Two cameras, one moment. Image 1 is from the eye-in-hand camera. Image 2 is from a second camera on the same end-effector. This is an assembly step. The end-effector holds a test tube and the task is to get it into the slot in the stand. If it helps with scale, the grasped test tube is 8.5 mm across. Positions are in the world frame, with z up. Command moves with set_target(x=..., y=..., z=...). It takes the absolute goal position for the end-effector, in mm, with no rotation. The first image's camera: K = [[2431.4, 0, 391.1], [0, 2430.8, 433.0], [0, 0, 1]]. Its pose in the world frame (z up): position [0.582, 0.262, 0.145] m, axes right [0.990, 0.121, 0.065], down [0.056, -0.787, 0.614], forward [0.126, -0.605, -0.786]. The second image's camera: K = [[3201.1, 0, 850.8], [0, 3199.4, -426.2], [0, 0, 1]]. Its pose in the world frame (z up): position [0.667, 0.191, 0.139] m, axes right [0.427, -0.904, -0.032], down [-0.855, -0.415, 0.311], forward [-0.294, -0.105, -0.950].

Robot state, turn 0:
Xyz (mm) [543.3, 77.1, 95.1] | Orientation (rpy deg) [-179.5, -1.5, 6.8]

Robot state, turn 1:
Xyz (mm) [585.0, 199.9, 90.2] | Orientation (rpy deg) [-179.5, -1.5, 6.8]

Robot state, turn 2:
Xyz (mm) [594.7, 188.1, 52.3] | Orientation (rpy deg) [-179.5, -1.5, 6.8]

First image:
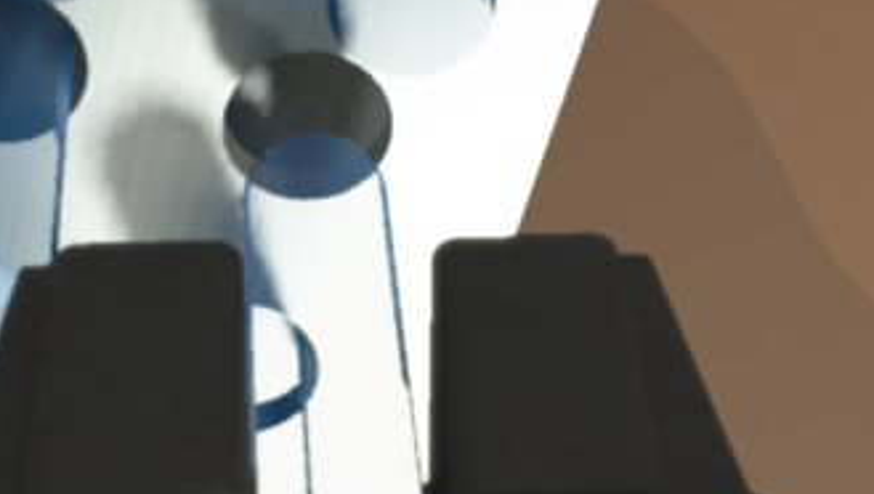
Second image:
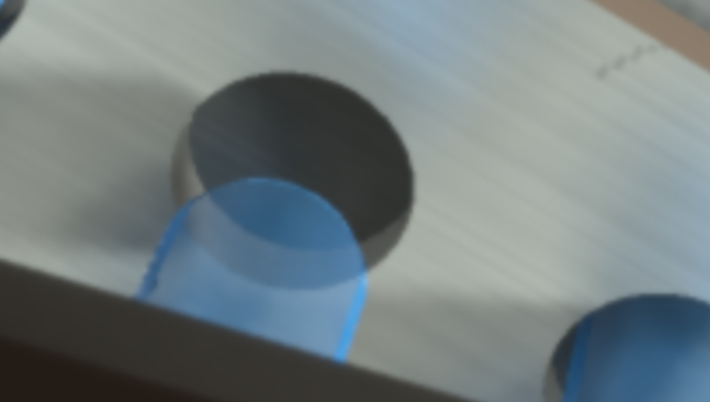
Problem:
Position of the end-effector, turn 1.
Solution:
[585.0, 199.9, 90.2]
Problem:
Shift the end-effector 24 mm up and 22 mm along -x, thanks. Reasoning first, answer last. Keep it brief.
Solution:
Now at [594.7, 188.1, 52.3]
Move by [-22.0, 0.0, 24.0]
x: 594.7 - 22.0 = 572.7
y: 188.1 + 0.0 = 188.1
z: 52.3 + 24.0 = 76.3
Answer: set_target(x=572.7, y=188.1, z=76.3)
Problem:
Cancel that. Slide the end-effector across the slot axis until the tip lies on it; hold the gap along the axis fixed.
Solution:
set_target(x=594.5, y=188.3, z=52.3)
